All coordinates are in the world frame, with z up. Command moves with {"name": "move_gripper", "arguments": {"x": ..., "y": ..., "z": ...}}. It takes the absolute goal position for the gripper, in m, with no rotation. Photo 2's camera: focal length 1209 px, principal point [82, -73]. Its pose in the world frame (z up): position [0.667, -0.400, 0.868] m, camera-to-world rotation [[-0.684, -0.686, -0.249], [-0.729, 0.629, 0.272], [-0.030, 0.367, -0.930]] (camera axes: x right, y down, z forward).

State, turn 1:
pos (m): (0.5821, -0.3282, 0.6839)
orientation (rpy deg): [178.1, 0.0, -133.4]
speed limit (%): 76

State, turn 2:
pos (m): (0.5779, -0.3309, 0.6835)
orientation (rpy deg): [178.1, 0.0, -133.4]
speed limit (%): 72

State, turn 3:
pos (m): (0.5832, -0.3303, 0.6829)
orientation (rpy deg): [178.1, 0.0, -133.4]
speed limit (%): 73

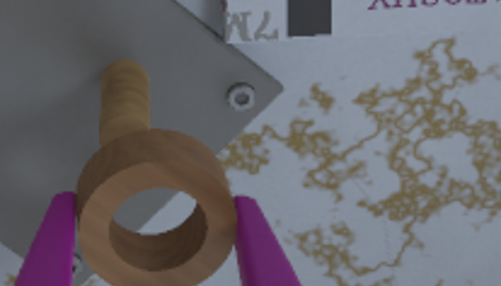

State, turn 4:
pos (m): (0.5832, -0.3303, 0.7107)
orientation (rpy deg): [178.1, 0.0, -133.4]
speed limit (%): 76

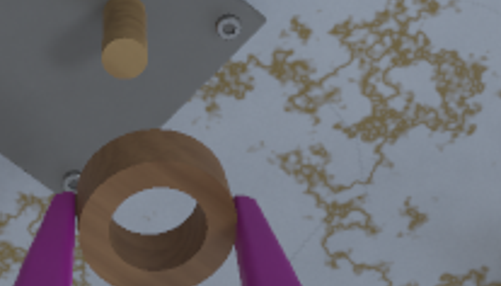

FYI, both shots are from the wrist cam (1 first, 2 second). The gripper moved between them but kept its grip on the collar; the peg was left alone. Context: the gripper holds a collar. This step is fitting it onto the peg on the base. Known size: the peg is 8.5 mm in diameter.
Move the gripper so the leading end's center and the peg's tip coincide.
{"name": "move_gripper", "arguments": {"x": 0.5879, "y": -0.3291, "z": 0.6712}}
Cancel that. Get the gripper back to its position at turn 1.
{"name": "move_gripper", "arguments": {"x": 0.5821, "y": -0.3282, "z": 0.6839}}
